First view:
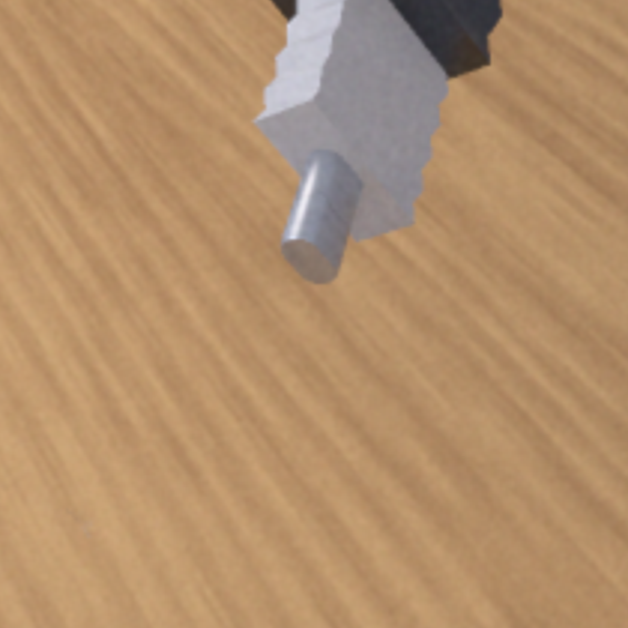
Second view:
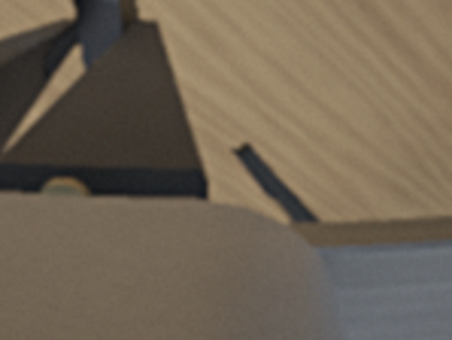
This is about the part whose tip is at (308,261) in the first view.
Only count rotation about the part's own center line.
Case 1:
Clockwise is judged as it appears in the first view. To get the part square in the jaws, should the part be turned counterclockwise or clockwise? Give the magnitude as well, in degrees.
10° clockwise

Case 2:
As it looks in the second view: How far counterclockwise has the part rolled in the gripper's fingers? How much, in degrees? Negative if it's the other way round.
-10
